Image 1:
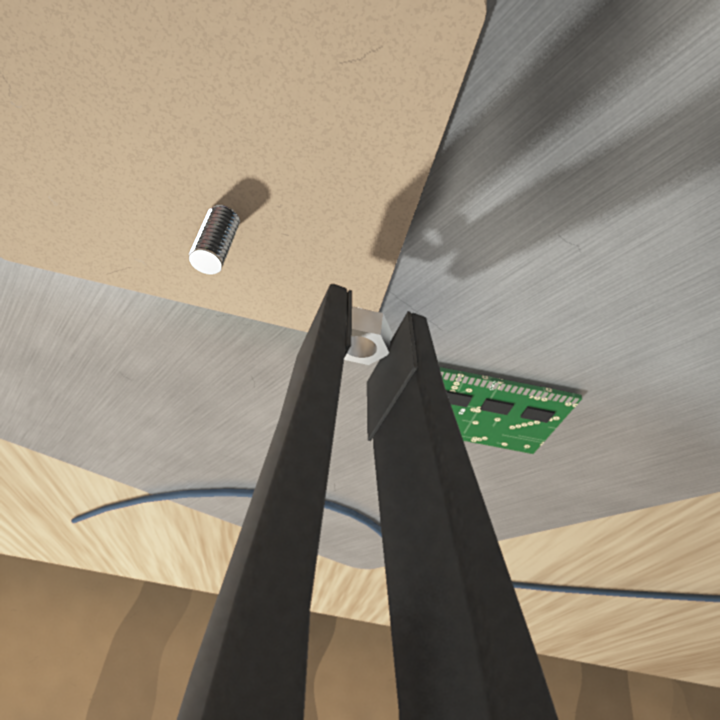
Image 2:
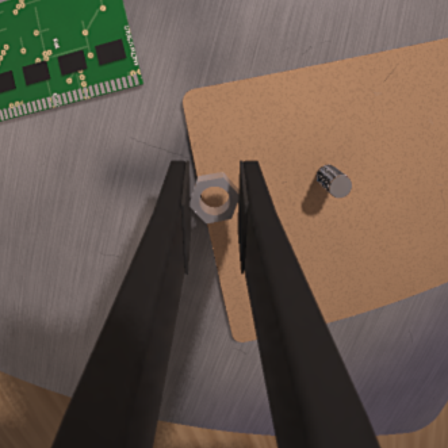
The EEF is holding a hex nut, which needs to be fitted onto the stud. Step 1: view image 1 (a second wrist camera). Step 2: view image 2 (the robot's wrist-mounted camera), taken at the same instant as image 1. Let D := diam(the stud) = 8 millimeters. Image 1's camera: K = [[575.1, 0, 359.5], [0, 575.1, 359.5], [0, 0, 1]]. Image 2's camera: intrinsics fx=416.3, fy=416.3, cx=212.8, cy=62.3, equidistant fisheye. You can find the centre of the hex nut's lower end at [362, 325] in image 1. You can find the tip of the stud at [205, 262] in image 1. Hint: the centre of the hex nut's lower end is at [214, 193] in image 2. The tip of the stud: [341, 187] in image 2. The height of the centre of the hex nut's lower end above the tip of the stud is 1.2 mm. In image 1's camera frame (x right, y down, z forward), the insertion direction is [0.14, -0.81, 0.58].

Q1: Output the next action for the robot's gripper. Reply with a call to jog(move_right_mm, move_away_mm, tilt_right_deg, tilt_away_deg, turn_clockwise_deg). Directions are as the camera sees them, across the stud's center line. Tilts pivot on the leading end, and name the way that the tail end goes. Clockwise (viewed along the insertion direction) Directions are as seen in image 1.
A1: jog(-39.3, -3.7, -1, 0, 0)
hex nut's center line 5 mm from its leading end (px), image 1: [360, 341]
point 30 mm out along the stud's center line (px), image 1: [161, 369]
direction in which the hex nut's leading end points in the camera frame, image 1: [0.12, -0.81, 0.57]
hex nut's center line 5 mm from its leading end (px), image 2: [214, 199]
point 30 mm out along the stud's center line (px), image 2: [378, 218]
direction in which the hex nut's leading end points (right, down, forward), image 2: [0.00, 0.02, 1.00]
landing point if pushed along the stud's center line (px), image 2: [214, 192]
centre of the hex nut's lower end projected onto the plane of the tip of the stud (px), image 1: [363, 321]
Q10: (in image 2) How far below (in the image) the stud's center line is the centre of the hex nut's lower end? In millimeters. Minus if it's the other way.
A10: 0.3
